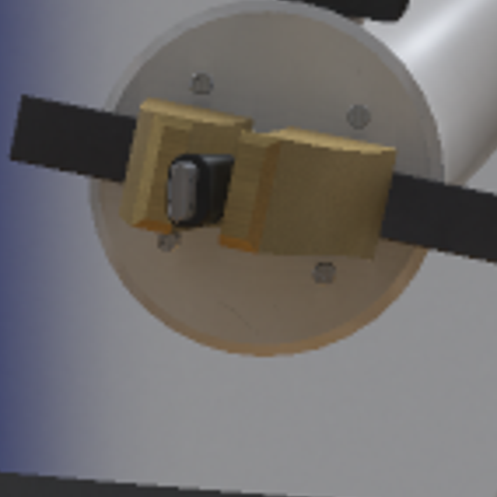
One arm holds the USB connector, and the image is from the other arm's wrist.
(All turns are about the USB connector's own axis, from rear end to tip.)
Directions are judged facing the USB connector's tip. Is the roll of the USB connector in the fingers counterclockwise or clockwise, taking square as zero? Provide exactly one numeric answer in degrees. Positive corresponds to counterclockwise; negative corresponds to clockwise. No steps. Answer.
8
